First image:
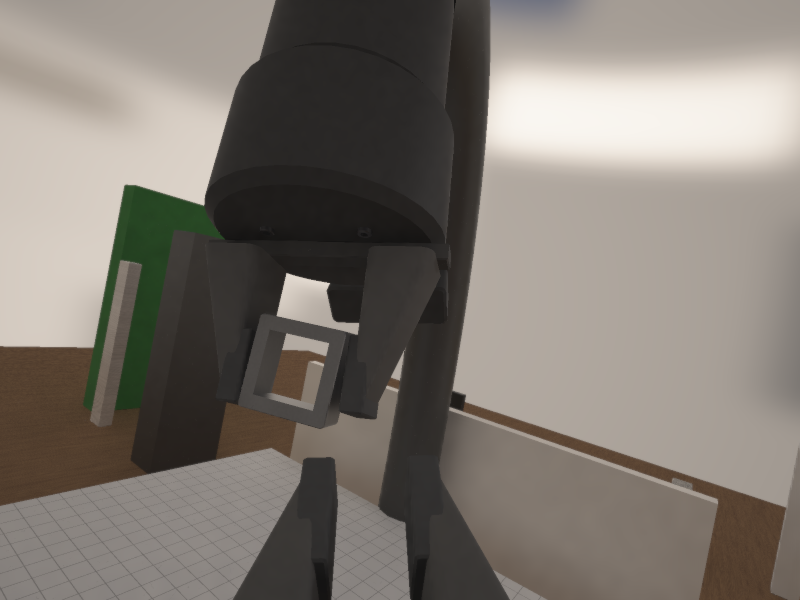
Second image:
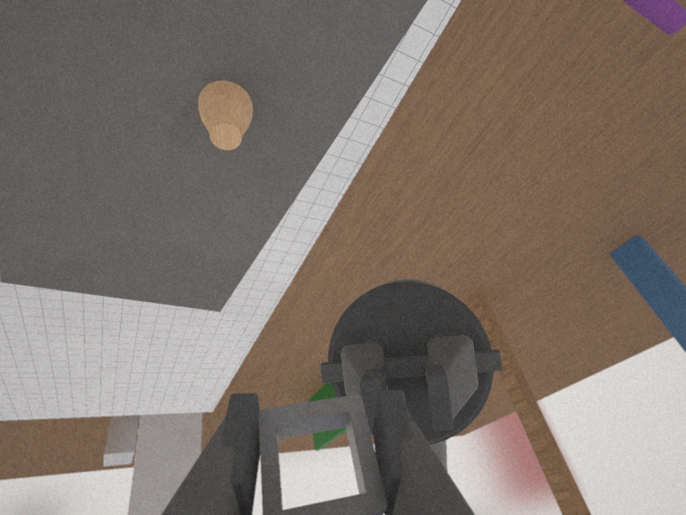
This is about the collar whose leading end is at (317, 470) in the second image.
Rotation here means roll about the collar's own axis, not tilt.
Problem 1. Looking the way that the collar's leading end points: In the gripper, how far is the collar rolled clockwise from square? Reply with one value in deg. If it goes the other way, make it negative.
-9
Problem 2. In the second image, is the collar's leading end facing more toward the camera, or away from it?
Away
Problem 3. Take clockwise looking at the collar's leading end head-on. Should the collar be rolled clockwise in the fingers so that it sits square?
No
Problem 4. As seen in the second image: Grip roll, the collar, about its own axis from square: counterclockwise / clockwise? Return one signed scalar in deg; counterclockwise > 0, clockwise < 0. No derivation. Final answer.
9
